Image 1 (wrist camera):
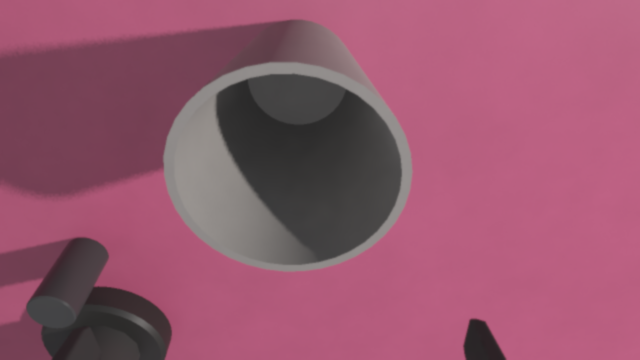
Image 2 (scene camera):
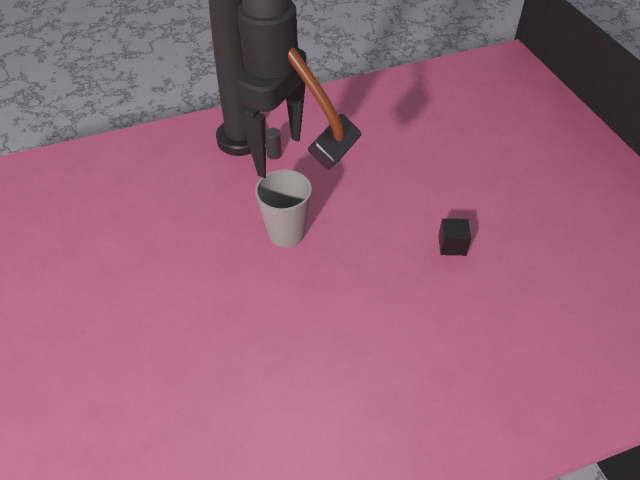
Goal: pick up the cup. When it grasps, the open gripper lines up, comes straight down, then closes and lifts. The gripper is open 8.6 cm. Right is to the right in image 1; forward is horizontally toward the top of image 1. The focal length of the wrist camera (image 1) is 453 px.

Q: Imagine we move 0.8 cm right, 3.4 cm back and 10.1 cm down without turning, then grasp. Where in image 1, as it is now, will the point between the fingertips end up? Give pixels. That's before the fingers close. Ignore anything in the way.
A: [314, 201]

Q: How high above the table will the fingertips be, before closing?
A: 6.5 cm

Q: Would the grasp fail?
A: Yes
